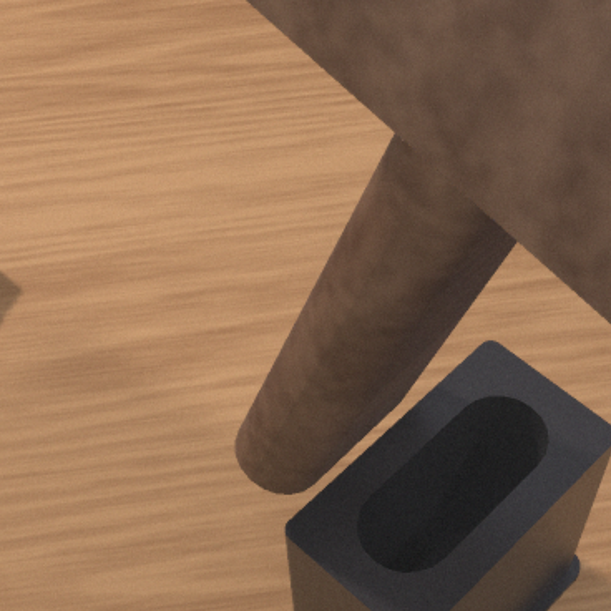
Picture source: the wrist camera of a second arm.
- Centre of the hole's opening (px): (454, 480)
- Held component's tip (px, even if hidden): (323, 415)
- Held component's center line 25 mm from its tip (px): (380, 324)
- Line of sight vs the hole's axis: 29.2°
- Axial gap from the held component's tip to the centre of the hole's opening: 6 mm
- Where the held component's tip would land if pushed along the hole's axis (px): (323, 434)
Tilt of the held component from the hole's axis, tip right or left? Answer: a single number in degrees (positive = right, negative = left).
-19.3
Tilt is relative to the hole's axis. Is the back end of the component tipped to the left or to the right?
right
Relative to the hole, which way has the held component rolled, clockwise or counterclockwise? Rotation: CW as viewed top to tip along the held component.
Counterclockwise
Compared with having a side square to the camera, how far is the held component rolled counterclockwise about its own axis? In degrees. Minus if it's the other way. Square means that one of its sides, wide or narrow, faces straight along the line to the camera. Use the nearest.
-12.8
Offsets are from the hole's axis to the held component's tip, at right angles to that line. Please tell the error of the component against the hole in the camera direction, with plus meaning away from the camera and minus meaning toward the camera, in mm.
+7 mm
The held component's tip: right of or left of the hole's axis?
Left
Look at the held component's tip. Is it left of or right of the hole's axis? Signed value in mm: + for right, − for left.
-20
